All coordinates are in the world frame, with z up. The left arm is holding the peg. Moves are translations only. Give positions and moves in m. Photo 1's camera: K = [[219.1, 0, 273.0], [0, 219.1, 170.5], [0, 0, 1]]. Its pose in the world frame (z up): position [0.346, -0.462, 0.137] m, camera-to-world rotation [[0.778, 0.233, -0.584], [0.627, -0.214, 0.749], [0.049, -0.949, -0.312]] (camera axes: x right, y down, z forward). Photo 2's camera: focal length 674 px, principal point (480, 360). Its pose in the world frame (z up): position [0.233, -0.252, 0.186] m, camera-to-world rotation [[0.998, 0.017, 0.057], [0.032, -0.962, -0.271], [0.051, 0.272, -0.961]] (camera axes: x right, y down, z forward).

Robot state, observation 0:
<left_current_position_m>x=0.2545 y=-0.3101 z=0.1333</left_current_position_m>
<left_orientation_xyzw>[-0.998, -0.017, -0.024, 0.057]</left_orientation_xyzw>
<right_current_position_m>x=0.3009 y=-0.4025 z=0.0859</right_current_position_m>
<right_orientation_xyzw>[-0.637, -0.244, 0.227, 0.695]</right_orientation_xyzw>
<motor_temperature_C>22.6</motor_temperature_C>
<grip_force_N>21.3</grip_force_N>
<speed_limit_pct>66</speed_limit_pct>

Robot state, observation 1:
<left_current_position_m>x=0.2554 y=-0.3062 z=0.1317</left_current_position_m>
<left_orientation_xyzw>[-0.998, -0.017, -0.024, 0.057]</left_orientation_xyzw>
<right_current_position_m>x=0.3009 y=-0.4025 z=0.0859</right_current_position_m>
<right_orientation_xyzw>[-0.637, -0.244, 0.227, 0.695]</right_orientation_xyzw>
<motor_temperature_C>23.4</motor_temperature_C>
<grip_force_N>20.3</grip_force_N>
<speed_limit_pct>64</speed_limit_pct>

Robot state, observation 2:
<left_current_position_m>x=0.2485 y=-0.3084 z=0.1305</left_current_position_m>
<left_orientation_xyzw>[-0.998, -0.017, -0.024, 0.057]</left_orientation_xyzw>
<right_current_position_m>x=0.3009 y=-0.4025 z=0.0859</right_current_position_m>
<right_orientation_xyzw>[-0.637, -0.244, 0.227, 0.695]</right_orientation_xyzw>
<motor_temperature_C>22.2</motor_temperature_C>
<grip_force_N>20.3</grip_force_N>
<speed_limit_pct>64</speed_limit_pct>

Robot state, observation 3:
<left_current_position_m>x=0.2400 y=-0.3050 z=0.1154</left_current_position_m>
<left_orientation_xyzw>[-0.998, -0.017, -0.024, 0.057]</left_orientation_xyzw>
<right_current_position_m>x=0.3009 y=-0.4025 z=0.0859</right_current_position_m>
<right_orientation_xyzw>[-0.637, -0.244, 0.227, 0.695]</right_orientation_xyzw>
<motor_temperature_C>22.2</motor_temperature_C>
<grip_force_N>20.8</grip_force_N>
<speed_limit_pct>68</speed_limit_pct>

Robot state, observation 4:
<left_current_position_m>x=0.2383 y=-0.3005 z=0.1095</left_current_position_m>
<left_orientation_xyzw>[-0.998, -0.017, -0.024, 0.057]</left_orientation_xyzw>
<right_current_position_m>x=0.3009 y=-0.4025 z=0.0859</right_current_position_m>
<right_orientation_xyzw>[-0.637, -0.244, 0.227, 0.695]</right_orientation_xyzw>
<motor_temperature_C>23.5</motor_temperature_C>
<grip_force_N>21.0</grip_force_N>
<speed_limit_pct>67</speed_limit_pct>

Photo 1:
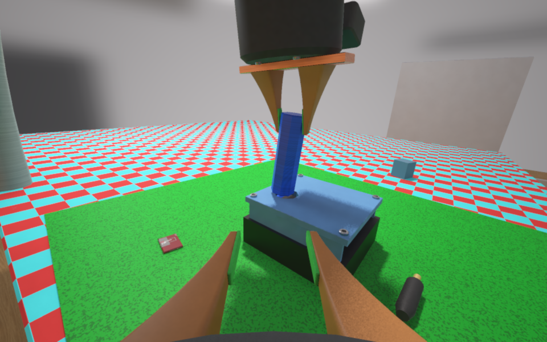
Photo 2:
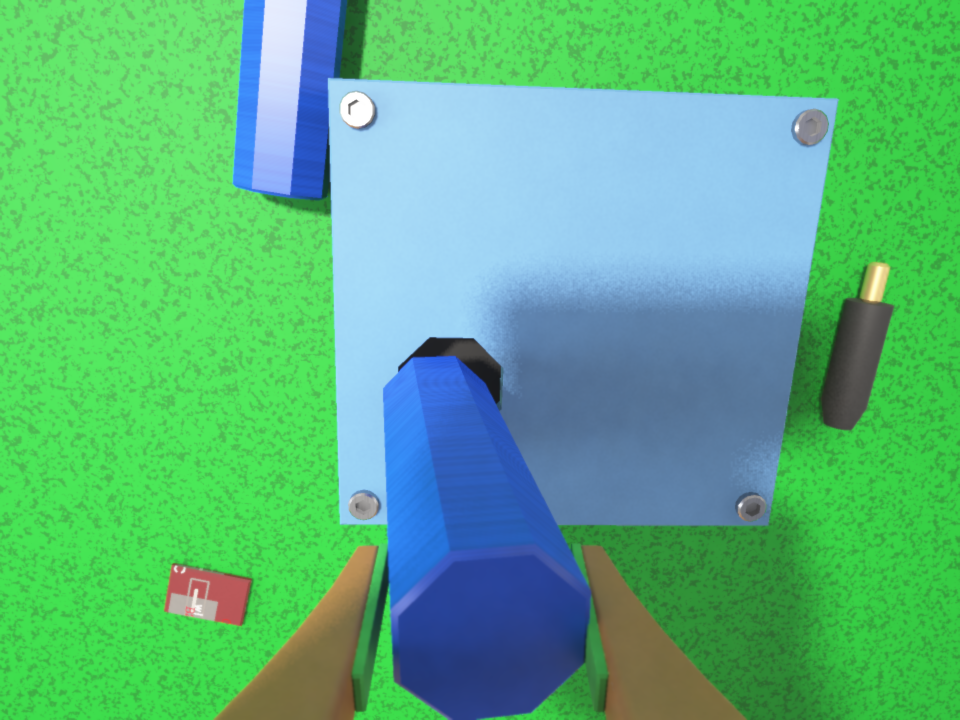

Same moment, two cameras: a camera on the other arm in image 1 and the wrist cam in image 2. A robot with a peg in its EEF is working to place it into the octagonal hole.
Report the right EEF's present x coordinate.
0.3009
